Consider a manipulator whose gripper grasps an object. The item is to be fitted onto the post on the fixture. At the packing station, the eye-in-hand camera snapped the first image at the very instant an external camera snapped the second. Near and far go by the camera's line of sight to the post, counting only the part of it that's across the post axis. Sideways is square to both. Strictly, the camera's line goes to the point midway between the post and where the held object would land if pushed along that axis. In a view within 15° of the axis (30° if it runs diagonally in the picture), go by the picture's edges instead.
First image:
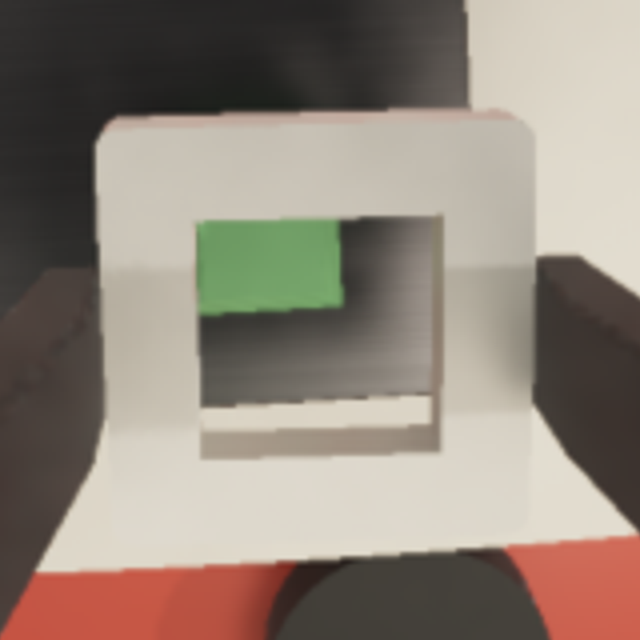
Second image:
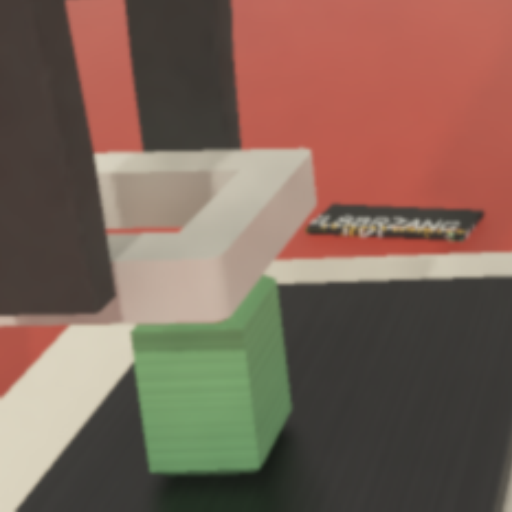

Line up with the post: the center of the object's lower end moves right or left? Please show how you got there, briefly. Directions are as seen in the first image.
Leading end at (315, 316), post at (260, 237)
Gap along the axis ≈ 8.4 mm
Pushed straight on, it lands at (310, 297)
Its miss has a component of 51.0 px right
Scale that way ≈ 9.17 px/mm
Offset = 51.0 / 9.17 = 5.6 mm
So: Left
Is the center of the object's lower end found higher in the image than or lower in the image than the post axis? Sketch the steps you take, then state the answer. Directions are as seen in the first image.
Leading end at (315, 316), post at (260, 237)
Gap along the axis ≈ 8.4 mm
Pushed straight on, it lands at (310, 297)
Its miss has a component of 60.0 px down in the image
Scale that way ≈ 8.97 px/mm
Offset = 60.0 / 8.97 = 6.7 mm
So: Lower
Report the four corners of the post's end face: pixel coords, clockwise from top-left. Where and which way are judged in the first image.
(195, 181), (318, 174), (324, 293), (203, 300)
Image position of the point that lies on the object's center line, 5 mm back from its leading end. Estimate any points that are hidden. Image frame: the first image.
(317, 328)
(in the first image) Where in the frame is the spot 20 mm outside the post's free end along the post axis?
(265, 278)
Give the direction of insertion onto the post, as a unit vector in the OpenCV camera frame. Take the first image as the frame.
[0.01, -0.20, 0.98]
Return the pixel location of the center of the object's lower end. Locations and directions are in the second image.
(140, 259)
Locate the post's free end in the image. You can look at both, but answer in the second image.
(204, 292)
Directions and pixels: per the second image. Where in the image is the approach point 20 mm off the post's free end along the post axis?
(189, 174)
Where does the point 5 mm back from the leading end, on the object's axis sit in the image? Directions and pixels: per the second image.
(136, 229)
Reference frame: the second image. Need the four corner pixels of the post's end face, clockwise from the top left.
(178, 275), (259, 273), (232, 310), (146, 313)
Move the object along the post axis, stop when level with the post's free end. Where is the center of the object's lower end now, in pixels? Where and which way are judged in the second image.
(147, 309)
